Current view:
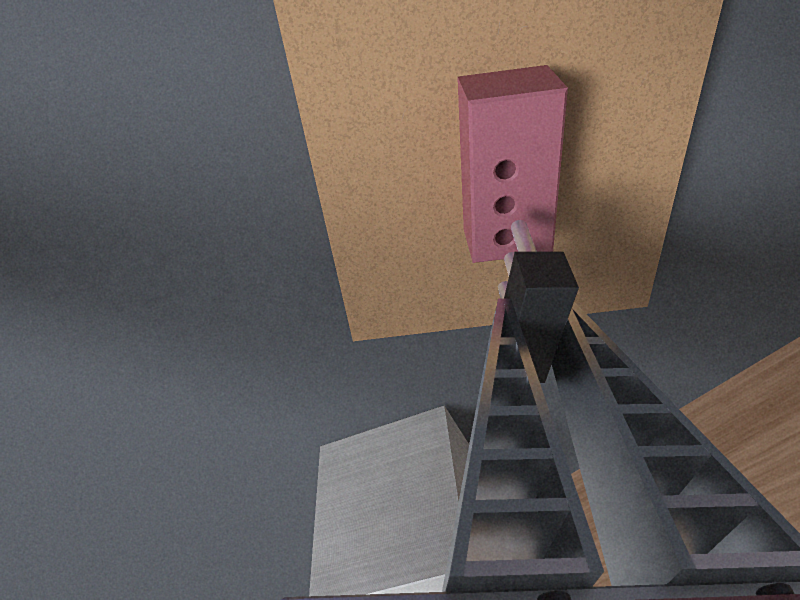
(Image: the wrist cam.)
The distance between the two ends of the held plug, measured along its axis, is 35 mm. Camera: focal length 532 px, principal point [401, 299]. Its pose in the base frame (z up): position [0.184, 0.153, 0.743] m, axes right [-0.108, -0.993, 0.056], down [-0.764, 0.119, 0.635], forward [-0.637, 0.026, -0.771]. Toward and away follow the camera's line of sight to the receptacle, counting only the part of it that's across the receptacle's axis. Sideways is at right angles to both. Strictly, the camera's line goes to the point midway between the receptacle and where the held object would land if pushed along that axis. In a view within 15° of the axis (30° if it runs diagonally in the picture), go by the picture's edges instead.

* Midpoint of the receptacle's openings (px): [505, 206]
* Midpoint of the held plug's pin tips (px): [511, 257]
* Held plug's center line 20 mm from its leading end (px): [525, 301]
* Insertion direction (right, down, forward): [-0.06, -0.63, 0.77]
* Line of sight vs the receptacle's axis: 32.6°
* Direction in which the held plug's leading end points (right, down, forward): [-0.04, -0.68, 0.73]
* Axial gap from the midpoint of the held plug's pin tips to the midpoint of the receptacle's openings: 10.0 mm
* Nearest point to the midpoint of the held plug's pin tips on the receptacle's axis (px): [512, 223]
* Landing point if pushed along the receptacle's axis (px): [504, 240]
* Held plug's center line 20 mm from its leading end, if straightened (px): [526, 298]
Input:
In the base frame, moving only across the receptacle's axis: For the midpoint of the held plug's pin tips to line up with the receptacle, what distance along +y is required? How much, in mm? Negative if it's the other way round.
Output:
0.0
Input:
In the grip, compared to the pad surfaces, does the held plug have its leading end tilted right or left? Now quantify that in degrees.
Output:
0.0°
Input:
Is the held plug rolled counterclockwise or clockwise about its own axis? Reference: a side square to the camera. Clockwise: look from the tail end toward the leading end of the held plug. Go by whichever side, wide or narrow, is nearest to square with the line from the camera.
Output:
Clockwise
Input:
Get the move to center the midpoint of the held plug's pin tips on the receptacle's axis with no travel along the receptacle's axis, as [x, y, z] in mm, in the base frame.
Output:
[12.8, 0.0, 0.0]
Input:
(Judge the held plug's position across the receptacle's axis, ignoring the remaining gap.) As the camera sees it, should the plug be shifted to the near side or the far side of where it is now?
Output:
the near side
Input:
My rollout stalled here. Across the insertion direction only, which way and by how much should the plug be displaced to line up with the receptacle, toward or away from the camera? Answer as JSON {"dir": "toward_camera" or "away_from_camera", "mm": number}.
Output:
{"dir": "toward_camera", "mm": 12.1}
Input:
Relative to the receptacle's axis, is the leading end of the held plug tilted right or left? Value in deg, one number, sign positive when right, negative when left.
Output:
2.2
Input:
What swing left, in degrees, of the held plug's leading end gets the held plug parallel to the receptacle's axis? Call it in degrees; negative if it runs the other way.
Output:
2.2
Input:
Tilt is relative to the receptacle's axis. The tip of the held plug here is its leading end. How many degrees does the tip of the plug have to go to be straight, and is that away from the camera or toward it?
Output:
3.1°, away from the camera
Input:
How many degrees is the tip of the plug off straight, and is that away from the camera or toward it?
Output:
3.1°, toward the camera
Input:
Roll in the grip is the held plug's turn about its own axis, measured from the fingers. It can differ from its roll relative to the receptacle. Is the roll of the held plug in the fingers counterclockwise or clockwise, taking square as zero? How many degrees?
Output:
0.0°
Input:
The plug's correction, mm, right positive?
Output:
4.0 mm
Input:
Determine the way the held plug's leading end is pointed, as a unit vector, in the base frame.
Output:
[0.06, -0.02, -1.00]
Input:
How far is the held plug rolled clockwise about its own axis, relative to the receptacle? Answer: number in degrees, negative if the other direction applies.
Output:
8.2
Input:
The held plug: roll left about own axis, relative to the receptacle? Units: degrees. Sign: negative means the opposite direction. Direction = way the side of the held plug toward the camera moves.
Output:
-8.2
